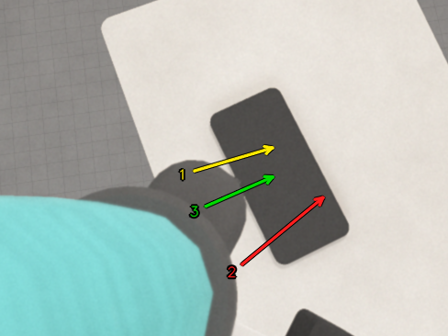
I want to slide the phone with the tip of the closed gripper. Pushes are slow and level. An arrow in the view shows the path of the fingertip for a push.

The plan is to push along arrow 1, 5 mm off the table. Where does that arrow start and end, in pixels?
From (194, 170) to (272, 147)

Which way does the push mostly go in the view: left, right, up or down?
right

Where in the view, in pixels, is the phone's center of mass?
(278, 173)

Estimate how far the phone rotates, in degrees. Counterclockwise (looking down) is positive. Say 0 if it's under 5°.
-32
